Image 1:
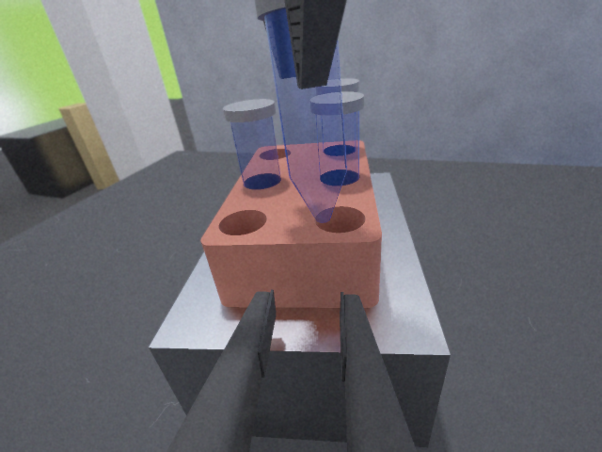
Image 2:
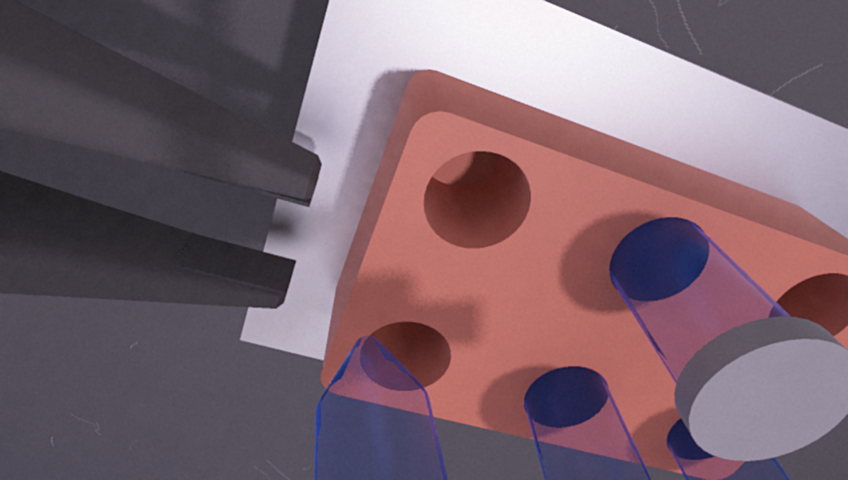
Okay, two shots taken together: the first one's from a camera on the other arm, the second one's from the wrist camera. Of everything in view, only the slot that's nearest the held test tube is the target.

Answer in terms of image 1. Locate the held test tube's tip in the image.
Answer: (323, 220)

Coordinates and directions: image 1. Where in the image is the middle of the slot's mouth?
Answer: (339, 218)

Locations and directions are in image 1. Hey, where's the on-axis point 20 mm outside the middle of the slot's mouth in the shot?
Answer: (338, 184)

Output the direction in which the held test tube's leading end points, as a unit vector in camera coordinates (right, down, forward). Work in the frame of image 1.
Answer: [0.13, 0.89, 0.44]

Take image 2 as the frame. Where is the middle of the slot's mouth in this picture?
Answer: (405, 357)

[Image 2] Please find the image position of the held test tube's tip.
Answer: (366, 345)

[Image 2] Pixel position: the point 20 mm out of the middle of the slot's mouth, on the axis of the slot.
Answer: (406, 410)

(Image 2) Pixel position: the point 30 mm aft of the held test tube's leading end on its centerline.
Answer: (376, 434)

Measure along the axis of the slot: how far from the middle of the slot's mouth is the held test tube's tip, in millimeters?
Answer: 8 mm

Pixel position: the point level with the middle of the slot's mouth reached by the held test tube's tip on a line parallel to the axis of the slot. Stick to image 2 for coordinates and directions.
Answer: (368, 326)

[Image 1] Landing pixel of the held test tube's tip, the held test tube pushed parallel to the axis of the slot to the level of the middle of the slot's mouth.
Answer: (324, 233)

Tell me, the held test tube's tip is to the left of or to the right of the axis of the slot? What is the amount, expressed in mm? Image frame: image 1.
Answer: left, 8 mm

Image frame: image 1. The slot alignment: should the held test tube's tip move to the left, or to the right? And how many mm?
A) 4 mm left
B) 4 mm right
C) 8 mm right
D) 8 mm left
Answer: C

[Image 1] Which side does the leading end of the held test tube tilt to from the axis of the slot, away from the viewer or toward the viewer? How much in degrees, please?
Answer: toward, 6 deg

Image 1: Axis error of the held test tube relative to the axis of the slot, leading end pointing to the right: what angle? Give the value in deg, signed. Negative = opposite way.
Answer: 2

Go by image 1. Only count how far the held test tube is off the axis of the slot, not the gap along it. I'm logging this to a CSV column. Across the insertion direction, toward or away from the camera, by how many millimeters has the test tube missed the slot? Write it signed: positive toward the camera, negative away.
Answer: 13

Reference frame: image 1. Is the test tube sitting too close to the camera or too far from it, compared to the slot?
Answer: Too close

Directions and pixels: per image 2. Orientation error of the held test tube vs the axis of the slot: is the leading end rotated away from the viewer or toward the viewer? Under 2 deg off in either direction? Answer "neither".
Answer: neither
